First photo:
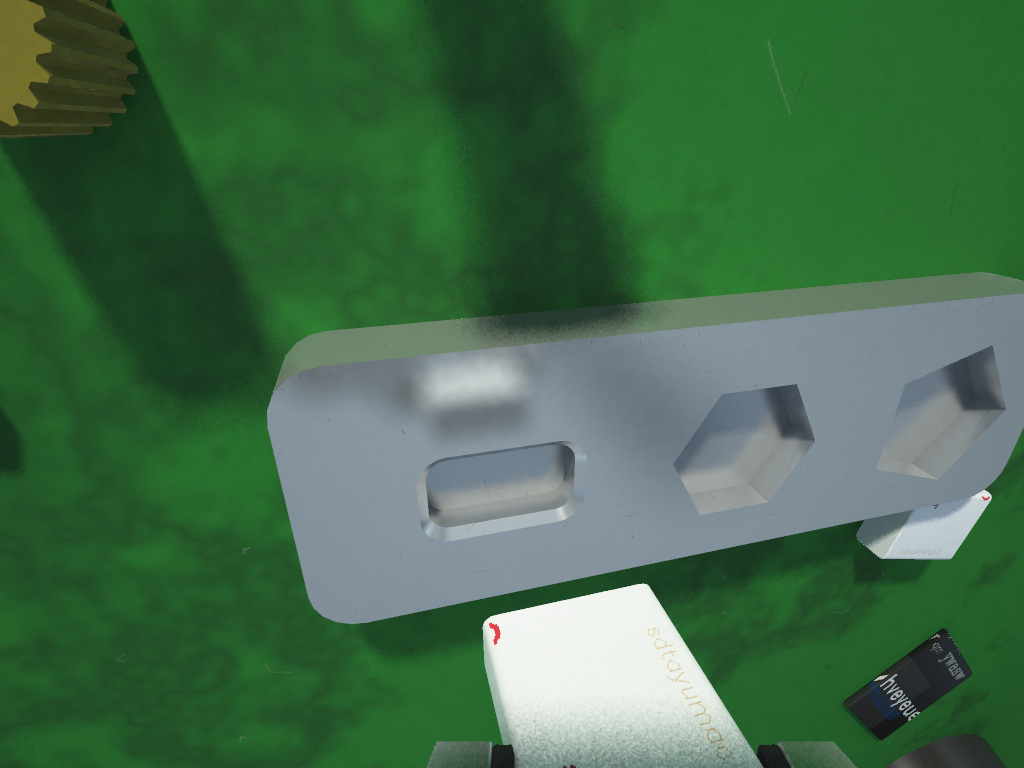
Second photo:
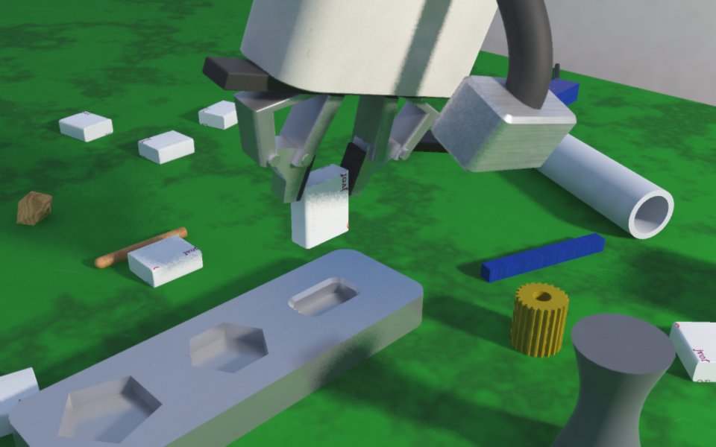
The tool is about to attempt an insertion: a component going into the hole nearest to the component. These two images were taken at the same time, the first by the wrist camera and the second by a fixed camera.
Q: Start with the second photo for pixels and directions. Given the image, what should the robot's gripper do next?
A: It's lined up and straight, so guide it straight in.
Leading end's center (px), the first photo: (567, 624)
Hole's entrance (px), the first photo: (505, 491)
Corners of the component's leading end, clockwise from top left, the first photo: (481, 616), (650, 579), (643, 632), (484, 670)
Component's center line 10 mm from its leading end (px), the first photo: (596, 693)
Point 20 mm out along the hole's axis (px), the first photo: (536, 571)
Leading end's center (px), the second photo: (320, 235)
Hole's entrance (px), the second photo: (325, 296)
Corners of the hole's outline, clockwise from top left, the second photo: (288, 301), (336, 277), (360, 290), (312, 316)
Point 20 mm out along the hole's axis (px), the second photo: (324, 255)
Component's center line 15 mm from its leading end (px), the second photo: (320, 202)
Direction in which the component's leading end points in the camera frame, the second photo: [-0.01, 0.88, 0.48]
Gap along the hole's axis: 29.8 mm
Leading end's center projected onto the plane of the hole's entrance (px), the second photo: (321, 296)
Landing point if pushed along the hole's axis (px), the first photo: (512, 493)
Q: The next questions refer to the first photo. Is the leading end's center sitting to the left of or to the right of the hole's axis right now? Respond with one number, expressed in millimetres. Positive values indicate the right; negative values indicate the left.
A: 1.2
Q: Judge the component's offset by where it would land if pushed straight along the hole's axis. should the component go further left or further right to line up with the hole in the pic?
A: further left
